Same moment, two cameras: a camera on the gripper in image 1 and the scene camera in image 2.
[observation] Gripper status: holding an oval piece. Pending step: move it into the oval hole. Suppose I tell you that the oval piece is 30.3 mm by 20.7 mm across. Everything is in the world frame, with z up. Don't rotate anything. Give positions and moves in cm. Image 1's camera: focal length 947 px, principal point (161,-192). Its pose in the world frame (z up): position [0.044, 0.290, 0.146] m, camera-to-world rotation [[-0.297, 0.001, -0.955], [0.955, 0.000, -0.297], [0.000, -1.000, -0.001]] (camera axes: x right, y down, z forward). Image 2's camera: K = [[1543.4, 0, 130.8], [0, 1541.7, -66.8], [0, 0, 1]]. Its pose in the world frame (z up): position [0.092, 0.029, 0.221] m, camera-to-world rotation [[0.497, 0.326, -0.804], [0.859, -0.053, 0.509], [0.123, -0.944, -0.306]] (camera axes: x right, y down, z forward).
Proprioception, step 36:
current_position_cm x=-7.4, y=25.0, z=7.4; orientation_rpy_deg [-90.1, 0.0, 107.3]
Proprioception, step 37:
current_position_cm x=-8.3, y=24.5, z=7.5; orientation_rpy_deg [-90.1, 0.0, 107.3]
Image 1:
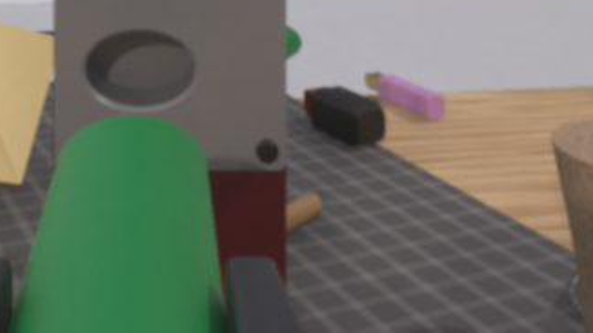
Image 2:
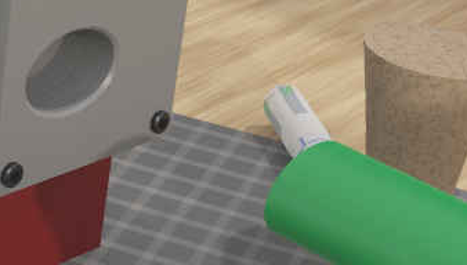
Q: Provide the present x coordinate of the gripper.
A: -8.3 cm

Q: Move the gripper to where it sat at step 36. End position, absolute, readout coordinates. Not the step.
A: x=-7.4, y=25.0, z=7.4

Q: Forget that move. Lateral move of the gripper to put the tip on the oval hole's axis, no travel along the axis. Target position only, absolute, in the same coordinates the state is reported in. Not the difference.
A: x=-8.3, y=24.5, z=7.5

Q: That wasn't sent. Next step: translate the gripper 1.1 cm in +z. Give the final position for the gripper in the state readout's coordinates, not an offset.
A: x=-8.3, y=24.5, z=8.6
